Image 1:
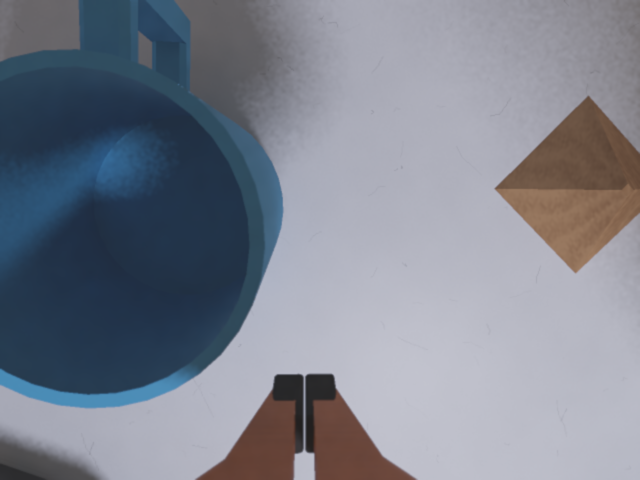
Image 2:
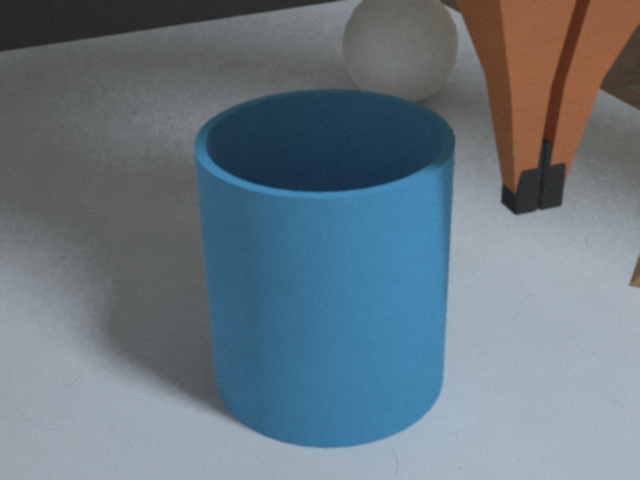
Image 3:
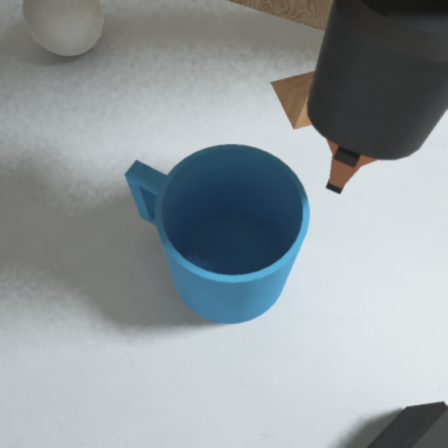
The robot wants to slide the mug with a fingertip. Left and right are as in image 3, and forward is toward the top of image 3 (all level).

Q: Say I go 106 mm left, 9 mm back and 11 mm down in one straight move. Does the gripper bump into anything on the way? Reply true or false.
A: true
